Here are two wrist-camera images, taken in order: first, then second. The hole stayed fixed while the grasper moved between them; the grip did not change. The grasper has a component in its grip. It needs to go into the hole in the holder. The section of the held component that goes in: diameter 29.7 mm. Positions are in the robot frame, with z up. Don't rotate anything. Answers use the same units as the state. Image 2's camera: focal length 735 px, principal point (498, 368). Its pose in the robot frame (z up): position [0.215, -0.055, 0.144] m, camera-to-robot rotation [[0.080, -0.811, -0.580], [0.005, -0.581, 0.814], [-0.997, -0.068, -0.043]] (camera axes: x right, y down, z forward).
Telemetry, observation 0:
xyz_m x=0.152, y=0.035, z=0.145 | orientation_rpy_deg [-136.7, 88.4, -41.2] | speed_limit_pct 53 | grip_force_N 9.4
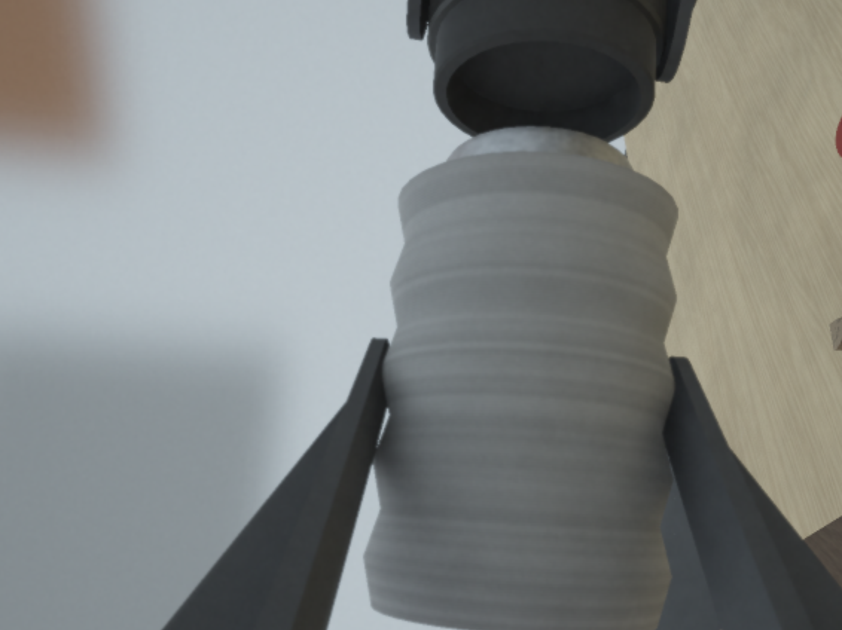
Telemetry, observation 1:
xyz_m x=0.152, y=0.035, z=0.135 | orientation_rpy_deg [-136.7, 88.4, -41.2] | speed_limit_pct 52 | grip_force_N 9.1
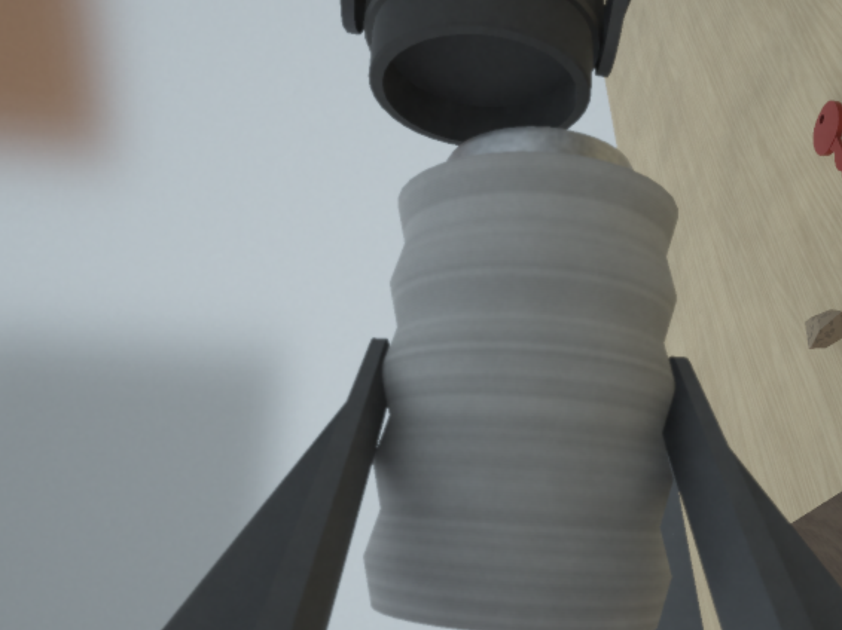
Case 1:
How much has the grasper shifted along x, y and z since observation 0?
x=0.000, y=0.000, z=-0.010
